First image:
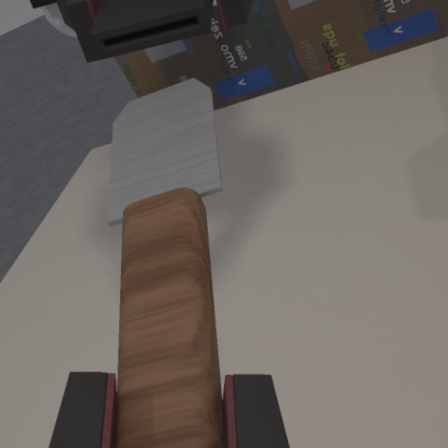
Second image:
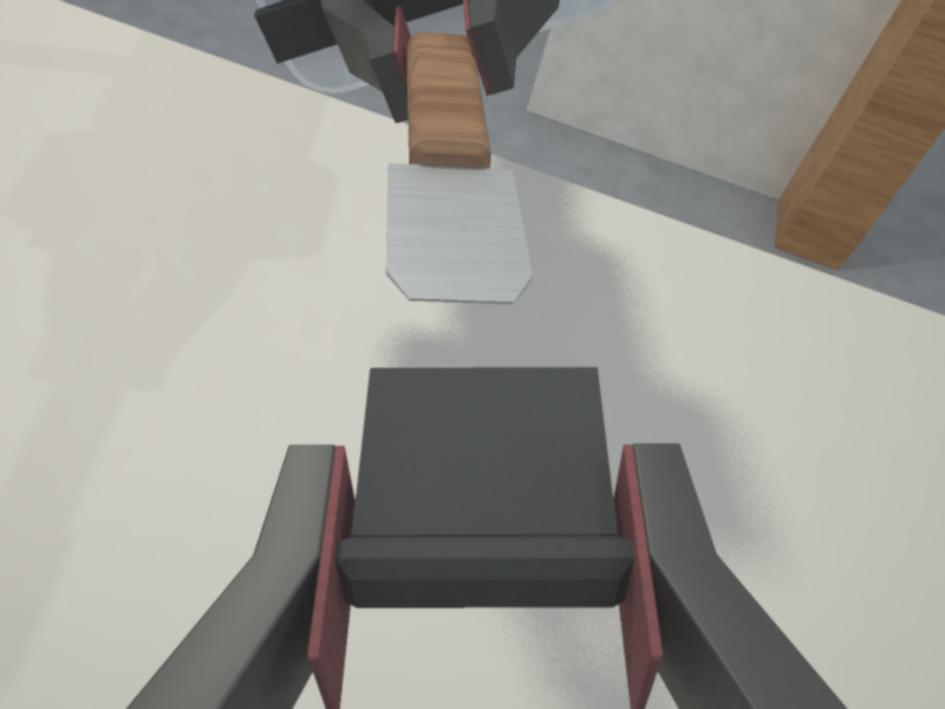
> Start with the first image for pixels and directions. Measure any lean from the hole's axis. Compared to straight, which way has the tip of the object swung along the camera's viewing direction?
Toward the camera

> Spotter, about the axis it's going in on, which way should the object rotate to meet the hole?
Clockwise

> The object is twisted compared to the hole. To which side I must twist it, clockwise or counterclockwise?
Clockwise

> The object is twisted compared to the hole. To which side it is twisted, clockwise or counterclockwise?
Counterclockwise

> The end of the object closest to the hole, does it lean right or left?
It leans left.

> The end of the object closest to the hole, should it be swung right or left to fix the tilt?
It should be swung right.

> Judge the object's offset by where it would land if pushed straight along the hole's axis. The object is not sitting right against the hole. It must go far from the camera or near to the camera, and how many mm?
Near to the camera, by 4 mm.

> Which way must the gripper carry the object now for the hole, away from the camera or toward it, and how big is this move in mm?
Toward the camera, 4 mm.

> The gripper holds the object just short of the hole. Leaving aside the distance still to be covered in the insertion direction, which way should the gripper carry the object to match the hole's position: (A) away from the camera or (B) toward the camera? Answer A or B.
B

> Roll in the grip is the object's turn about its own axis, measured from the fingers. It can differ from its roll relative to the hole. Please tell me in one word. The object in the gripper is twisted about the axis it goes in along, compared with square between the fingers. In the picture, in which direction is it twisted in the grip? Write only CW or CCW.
CCW

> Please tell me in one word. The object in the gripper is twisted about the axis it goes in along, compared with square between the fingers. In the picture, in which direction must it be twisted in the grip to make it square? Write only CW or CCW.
CW

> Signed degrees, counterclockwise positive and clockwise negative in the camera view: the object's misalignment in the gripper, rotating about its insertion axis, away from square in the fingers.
22°

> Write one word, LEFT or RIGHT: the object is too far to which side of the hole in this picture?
RIGHT
